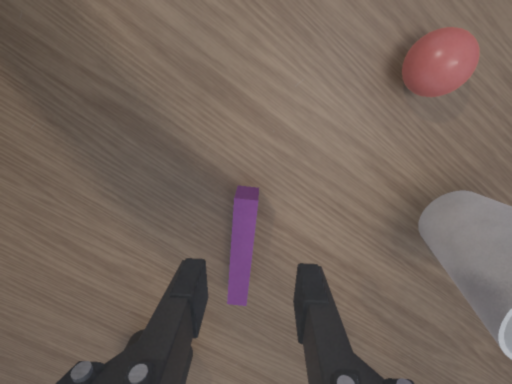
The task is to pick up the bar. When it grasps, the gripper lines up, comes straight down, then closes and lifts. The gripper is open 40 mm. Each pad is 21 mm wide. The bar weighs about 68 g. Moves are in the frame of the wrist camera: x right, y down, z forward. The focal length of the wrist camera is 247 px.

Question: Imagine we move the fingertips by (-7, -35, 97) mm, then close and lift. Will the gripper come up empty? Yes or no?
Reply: Yes

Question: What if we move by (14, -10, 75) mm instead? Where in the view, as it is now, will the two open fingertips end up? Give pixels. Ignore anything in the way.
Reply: (244, 231) and (297, 233)

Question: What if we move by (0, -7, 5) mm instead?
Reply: (209, 261) and (293, 265)
